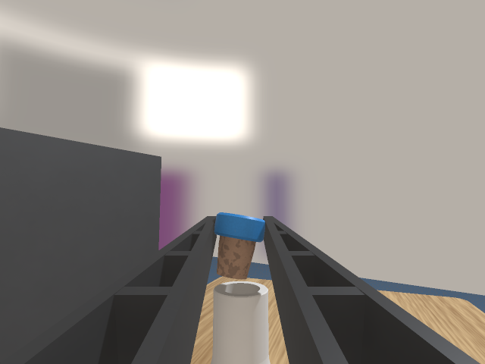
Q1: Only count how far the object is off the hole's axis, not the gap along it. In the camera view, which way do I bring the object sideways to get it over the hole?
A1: To the right

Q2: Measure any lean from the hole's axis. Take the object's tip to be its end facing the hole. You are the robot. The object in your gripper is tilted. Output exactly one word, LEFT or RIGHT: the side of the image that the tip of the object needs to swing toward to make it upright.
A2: RIGHT

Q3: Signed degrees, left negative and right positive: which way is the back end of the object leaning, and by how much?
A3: +10°

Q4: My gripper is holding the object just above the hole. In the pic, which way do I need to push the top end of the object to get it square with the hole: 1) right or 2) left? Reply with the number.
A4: 2

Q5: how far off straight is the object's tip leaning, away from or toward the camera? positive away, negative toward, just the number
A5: -5°

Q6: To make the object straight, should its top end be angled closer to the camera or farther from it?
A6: It should be angled closer to the camera.
